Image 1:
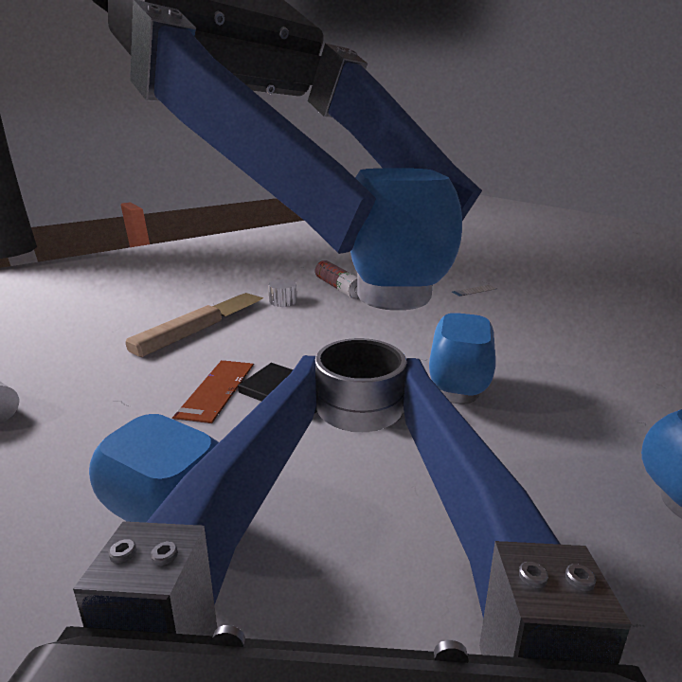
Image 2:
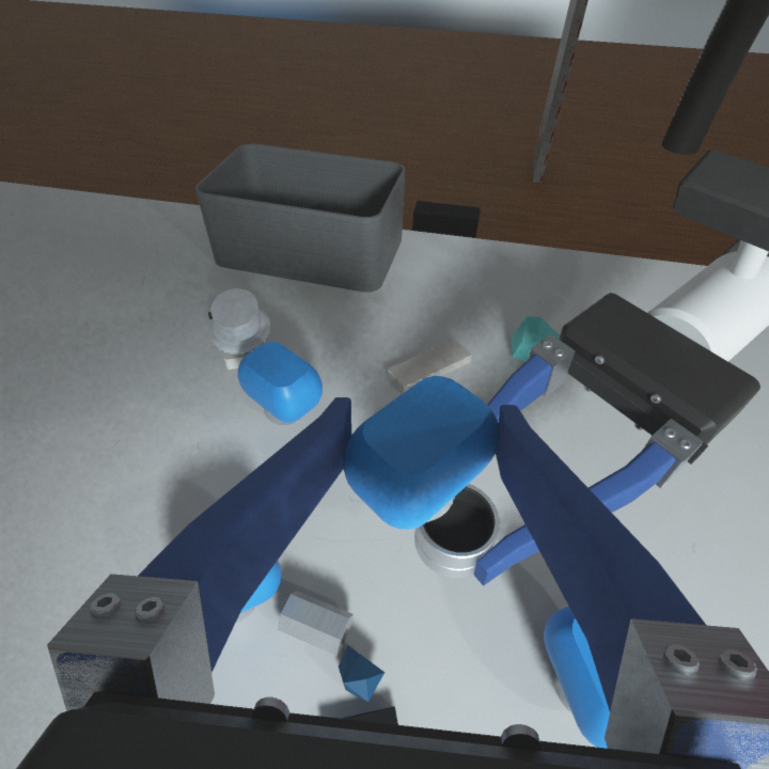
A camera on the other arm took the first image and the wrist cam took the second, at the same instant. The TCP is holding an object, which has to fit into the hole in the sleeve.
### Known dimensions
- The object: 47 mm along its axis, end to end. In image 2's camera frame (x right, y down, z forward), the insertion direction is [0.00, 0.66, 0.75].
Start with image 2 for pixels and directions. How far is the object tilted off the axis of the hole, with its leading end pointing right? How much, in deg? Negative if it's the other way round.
0
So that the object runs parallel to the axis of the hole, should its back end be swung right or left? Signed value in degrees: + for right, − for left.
0
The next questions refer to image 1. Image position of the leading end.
(393,297)
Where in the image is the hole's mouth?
(360,357)
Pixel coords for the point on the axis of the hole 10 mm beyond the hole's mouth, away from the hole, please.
(361,335)
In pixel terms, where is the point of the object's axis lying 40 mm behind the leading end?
(399,195)
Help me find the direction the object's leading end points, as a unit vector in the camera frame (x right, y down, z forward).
[0.00, 0.90, 0.44]
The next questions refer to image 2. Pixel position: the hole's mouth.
(458,517)
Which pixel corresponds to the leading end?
(418,490)
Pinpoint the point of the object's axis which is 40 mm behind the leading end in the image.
(424,433)
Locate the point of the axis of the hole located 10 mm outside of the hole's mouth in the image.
(460,506)
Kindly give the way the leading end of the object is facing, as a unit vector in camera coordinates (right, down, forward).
[0.00, 0.66, 0.75]
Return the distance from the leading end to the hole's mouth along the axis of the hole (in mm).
21.1 mm
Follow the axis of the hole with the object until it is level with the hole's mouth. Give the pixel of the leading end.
(415,513)
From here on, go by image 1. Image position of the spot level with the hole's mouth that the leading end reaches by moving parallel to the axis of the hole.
(391,343)
